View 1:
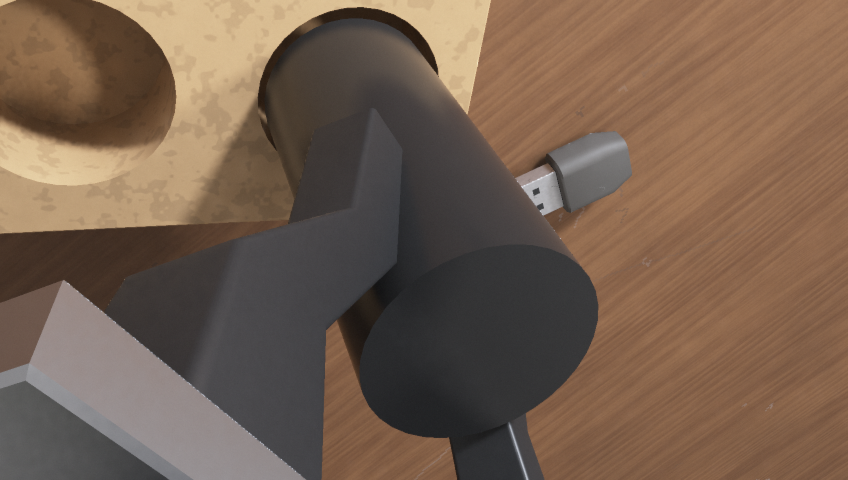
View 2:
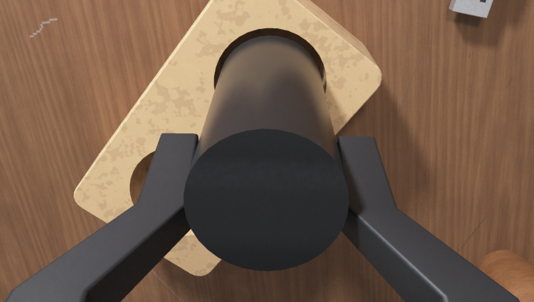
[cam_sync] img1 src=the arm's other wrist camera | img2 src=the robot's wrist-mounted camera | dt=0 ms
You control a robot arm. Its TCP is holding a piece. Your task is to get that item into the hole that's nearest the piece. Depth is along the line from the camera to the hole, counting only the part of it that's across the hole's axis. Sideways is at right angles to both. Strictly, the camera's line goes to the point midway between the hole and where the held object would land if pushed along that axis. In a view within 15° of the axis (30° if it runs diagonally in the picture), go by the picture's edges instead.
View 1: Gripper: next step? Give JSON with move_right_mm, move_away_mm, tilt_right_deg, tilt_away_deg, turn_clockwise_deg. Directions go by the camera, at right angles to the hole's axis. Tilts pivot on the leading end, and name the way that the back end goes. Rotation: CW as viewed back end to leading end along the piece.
{"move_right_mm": 0.5, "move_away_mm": 0.0, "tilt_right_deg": 0, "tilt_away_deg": 0, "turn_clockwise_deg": 0}

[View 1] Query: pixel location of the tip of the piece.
(349, 99)

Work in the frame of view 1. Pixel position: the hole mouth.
(351, 97)

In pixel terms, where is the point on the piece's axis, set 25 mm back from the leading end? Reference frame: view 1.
(385, 167)

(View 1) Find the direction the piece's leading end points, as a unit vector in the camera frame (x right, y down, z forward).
[-0.31, -0.56, 0.77]

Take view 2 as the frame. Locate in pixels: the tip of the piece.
(270, 86)

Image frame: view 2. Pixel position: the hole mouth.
(270, 84)

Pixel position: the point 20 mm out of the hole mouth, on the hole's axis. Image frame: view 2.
(269, 107)

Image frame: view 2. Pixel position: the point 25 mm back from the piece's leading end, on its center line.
(269, 116)

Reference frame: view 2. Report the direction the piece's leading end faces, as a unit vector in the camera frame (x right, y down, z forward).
[0.01, -0.42, 0.91]

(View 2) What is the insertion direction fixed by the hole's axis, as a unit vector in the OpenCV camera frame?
[0.00, -0.42, 0.91]

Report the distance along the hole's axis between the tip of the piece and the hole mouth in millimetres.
0.3 mm

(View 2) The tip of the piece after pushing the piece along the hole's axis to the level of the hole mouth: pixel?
(270, 85)

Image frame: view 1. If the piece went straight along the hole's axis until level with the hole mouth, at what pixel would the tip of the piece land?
(348, 98)
